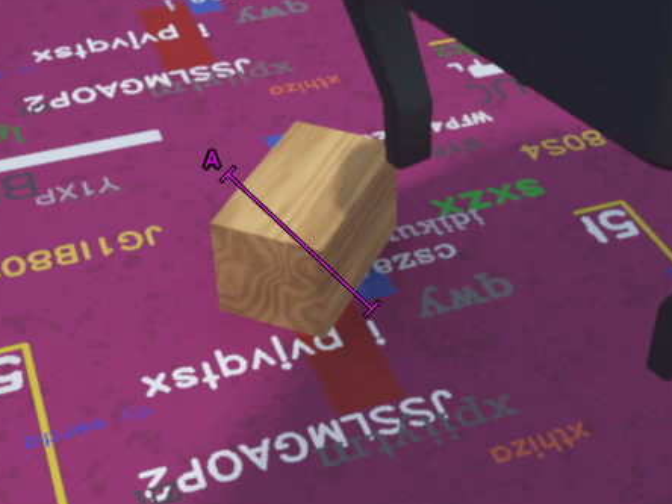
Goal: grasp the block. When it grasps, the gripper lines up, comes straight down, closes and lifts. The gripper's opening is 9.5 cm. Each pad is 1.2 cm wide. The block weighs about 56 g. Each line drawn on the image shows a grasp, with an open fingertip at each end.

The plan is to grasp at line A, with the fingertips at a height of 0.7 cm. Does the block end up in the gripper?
Yes.
